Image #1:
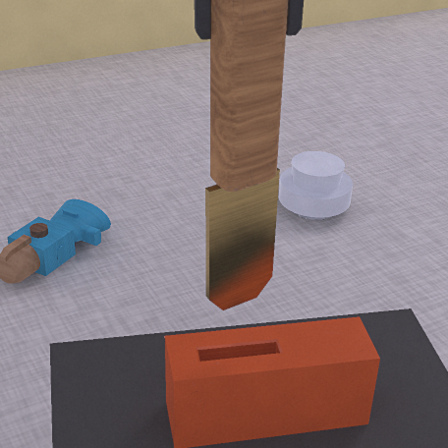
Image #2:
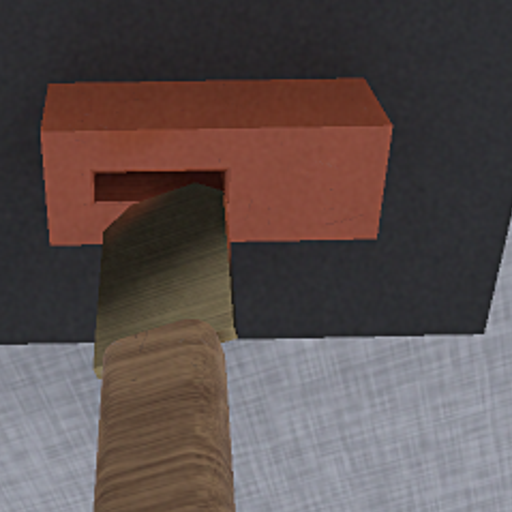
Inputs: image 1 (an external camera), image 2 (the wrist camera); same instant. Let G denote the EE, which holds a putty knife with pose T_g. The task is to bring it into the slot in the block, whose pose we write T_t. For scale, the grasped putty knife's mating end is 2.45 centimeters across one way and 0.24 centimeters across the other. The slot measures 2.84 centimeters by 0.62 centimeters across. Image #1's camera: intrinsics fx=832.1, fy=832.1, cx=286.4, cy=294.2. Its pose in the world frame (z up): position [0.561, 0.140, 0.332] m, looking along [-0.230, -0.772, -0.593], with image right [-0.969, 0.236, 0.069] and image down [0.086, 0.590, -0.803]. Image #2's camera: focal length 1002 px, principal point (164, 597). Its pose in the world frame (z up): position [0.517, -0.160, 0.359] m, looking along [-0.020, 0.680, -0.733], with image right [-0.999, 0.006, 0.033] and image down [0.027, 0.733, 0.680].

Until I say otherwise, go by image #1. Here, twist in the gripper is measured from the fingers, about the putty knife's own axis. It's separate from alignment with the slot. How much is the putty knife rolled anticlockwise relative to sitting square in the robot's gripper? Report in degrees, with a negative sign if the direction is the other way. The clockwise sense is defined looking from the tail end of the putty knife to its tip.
20

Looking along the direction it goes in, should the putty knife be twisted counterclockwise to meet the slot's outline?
No.

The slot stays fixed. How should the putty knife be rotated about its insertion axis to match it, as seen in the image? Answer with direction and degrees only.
clockwise 19 degrees

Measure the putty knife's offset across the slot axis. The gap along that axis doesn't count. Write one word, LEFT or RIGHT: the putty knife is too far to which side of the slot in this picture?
LEFT

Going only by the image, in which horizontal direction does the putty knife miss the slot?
Leftward

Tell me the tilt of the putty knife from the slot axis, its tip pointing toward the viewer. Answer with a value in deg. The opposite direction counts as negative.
-7

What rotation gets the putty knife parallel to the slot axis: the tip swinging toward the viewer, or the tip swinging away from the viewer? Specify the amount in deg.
7° toward

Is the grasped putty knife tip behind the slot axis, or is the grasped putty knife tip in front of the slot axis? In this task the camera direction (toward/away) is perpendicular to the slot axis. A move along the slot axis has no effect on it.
Behind

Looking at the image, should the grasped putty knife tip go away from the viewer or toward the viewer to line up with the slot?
Toward

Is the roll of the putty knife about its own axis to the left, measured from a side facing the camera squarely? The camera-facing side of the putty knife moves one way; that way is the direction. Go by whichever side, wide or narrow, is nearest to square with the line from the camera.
No

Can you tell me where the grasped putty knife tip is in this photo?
(239, 303)

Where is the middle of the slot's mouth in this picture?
(239, 350)

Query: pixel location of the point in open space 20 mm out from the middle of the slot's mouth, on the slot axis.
(241, 304)

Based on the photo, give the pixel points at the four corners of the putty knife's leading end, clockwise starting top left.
(221, 308), (254, 295), (256, 297), (223, 310)

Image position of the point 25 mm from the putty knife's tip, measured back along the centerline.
(241, 247)

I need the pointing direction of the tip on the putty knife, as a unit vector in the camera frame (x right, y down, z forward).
[-0.06, 0.73, 0.68]

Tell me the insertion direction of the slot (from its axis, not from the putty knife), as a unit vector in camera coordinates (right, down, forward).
[-0.07, 0.80, 0.59]

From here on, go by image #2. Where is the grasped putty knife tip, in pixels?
(164, 196)

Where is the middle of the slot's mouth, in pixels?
(160, 187)

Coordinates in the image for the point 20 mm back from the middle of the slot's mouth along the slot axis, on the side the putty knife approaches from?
(163, 225)

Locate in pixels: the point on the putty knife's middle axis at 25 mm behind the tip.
(164, 264)

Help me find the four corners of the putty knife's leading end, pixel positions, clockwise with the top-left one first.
(131, 204), (195, 182), (197, 188), (134, 209)

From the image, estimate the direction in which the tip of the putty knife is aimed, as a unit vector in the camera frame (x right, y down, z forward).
[0.00, -0.76, 0.65]

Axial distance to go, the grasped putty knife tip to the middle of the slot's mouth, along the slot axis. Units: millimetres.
17.1 mm

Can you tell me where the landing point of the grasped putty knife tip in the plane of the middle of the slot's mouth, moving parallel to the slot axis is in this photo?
(161, 164)

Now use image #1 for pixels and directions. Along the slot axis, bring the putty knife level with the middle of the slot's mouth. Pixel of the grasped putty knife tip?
(237, 341)

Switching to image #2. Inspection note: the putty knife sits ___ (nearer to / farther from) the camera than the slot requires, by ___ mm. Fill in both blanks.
Nearer to, 4.6 mm
